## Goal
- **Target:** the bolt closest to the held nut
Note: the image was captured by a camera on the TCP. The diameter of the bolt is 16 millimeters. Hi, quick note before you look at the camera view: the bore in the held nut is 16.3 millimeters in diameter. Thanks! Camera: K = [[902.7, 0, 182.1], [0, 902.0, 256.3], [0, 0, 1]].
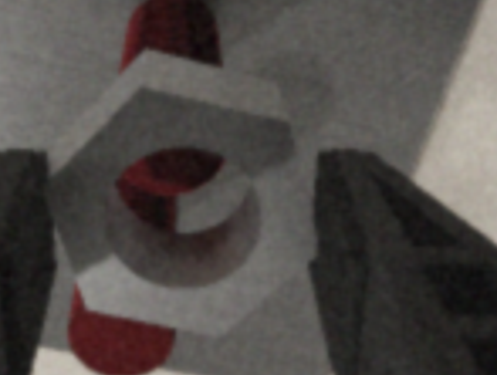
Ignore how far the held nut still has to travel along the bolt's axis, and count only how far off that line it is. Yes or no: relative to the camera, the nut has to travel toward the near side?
No
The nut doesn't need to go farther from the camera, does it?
Yes, it does.
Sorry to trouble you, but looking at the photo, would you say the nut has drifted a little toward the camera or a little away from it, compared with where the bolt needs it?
toward
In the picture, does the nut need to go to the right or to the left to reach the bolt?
It needs to go to the left.
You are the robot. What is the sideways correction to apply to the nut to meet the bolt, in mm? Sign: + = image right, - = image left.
-2 mm
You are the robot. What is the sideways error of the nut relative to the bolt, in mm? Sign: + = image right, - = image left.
+2 mm
